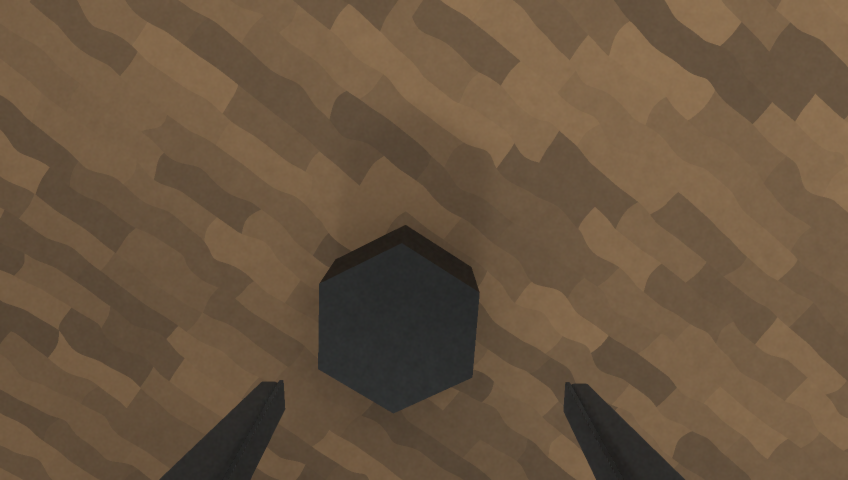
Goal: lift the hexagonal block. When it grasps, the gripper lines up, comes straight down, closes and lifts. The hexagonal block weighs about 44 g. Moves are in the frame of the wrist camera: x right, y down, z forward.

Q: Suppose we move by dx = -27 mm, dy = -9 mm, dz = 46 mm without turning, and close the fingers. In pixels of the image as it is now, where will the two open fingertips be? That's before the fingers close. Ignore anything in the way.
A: [236, 321] and [434, 322]

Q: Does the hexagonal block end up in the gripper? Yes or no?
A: No

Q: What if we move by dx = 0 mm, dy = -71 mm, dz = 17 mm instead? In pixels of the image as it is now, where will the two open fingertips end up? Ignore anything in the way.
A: [303, 90] and [545, 91]
